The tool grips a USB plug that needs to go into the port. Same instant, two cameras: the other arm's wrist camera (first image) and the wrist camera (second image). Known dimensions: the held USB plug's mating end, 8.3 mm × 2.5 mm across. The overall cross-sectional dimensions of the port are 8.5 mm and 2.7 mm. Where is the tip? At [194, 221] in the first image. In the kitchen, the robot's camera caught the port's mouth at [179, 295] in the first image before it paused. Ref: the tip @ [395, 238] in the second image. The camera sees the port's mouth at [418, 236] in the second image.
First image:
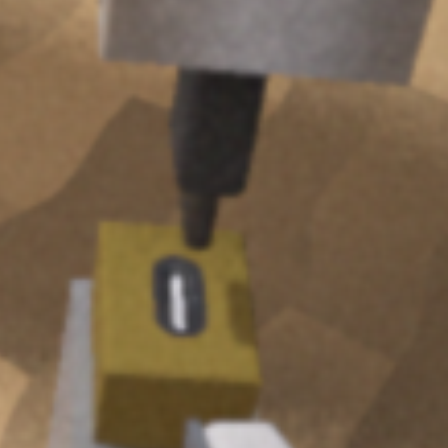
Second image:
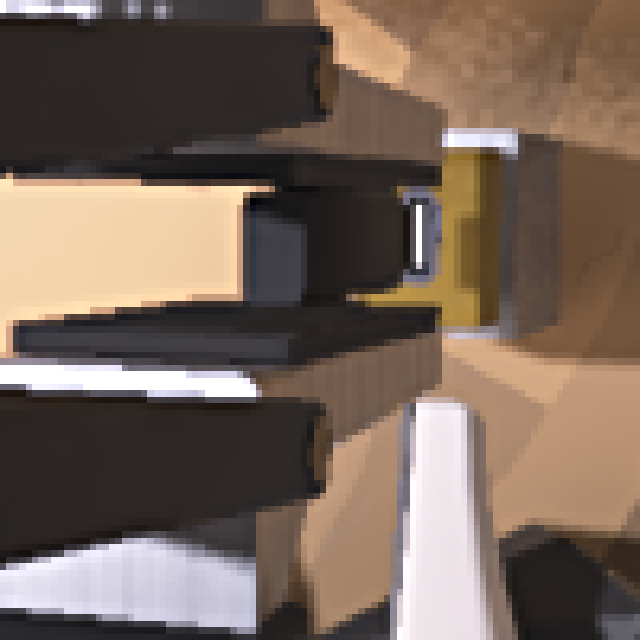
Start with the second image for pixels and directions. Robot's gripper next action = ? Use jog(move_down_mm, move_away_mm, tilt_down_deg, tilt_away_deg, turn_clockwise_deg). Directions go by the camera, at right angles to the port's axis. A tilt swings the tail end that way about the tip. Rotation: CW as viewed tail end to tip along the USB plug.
jog(0.0, 0.0, 0, 0, 0)
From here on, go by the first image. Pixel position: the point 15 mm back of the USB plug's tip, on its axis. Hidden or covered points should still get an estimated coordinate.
[220, 82]
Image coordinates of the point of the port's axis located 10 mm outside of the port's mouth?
[196, 213]
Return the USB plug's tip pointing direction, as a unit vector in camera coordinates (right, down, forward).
[0.01, 0.70, 0.71]
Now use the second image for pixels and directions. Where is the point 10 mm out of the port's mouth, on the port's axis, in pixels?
[393, 239]
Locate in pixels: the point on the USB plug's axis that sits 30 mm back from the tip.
[304, 245]
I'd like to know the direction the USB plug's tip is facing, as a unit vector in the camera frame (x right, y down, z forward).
[0.31, 0.00, 0.95]
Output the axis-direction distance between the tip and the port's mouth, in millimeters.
9 mm
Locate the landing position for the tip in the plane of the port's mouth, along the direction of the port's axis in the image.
[418, 236]
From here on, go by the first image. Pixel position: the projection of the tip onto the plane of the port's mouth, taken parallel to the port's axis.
[179, 295]
